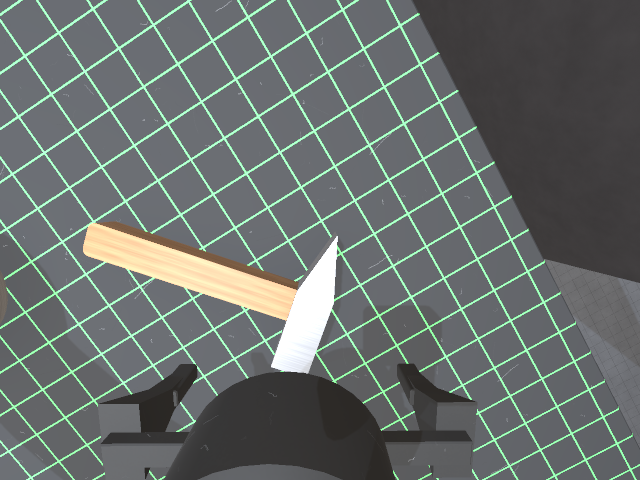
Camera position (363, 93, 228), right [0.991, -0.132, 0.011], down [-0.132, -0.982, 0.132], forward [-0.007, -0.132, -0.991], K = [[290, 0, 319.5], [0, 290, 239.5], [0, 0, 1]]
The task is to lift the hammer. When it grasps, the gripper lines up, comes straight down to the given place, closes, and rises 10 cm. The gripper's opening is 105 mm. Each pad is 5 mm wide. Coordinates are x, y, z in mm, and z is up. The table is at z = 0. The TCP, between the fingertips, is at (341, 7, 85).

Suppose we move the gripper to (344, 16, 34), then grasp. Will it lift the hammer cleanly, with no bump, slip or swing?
No.

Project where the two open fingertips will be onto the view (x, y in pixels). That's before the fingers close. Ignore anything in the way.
(228, 315) and (379, 315)

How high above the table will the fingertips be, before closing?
34 mm

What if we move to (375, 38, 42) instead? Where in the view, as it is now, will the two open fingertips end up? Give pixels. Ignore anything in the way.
(266, 283) and (425, 283)

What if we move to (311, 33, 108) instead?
(94, 356) and (336, 355)

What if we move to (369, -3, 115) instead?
(236, 425) and (482, 424)

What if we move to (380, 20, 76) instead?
(269, 331) and (459, 330)

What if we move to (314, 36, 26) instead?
(185, 291) and (332, 291)

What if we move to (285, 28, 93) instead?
(69, 356) and (283, 355)

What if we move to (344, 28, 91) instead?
(191, 338) and (402, 338)

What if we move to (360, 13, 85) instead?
(231, 355) and (431, 355)
